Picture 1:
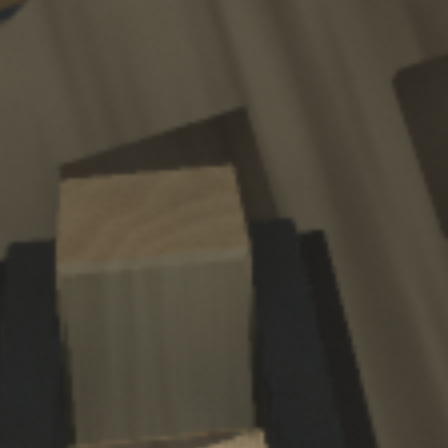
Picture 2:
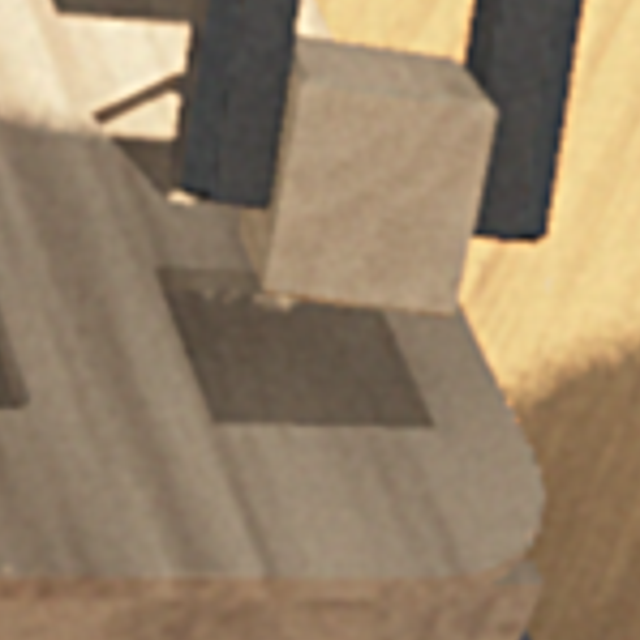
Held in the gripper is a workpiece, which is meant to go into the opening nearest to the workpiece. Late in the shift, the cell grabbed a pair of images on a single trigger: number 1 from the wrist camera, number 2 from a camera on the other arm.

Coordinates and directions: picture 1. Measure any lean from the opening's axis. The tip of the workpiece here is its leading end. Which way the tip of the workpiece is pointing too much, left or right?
It points too much to the left.
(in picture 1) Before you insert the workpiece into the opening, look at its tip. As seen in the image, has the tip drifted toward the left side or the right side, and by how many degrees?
The left side, 5.2 degrees
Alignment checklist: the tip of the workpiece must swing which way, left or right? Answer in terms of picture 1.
right
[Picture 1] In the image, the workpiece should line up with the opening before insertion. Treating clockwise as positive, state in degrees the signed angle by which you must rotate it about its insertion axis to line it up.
-13.2°
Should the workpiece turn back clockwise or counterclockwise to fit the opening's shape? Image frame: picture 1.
counterclockwise
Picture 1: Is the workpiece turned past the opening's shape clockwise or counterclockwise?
clockwise
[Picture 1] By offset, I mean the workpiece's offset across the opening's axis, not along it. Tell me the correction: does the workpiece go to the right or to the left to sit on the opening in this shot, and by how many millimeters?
To the right, 2.5 millimeters
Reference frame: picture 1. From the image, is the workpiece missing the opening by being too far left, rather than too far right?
Yes
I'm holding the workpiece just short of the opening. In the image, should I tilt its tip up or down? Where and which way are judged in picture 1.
Down
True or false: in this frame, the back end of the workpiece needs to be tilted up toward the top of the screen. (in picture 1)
True
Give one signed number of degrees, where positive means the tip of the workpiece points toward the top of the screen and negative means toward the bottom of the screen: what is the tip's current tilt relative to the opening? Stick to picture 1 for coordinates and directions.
20.2
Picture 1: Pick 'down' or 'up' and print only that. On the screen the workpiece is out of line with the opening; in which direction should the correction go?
up
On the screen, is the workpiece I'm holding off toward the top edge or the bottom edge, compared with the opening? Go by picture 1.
bottom
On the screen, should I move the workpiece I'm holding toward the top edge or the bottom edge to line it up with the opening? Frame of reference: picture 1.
top
